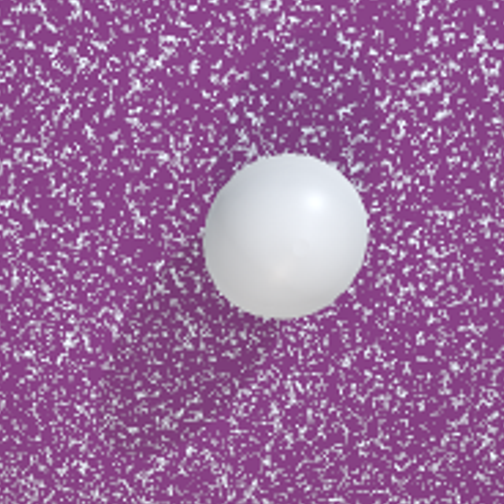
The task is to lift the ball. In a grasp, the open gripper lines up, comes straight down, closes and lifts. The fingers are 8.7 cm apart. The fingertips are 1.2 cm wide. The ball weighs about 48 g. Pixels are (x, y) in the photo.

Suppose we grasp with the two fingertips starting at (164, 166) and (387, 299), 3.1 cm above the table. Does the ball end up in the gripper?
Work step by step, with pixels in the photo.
Way in: clear.
The fingers overlap it by 2.2 cm from their tips.
Width at the pads: 5.1 cm
Once gripped, the pads press on it about 10° from head-on.
Weight: about 48 g
Center of mass: (282, 239), 0.0 cm horizontally from the middle of where it's gripped
The pads can hold that.
Answer: Yes
